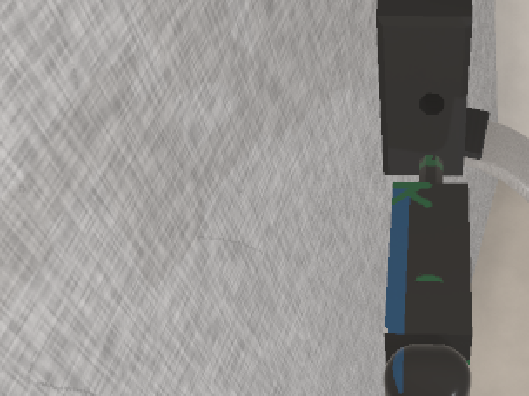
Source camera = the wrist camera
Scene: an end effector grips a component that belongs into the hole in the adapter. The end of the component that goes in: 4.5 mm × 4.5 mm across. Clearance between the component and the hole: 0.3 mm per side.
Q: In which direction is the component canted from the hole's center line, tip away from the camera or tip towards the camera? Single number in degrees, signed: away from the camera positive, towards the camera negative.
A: 0
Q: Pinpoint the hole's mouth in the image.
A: [431, 104]
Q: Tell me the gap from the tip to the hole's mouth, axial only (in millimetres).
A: 18.9 mm
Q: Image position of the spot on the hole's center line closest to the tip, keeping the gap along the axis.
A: [430, 163]
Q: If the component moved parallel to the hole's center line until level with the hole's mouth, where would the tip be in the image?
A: [431, 104]
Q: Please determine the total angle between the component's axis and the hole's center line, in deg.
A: 0°
